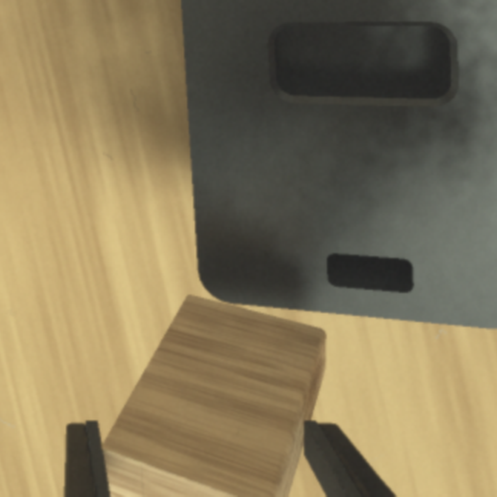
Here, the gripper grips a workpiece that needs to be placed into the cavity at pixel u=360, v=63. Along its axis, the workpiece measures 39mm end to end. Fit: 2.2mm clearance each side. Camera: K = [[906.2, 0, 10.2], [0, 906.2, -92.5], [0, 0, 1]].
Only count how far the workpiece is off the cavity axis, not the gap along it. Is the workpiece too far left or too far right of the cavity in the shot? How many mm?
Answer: Left, 16 mm

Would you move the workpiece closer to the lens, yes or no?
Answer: Yes

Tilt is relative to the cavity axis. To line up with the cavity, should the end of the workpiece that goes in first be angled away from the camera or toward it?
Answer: away

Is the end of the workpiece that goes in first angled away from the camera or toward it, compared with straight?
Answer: toward

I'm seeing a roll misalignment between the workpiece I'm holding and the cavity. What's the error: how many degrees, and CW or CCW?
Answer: 4° CW

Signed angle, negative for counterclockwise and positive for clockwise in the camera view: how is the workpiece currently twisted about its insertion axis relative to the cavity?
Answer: 4°

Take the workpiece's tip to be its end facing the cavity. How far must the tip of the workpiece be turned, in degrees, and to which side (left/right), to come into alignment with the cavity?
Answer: 10 degrees, left
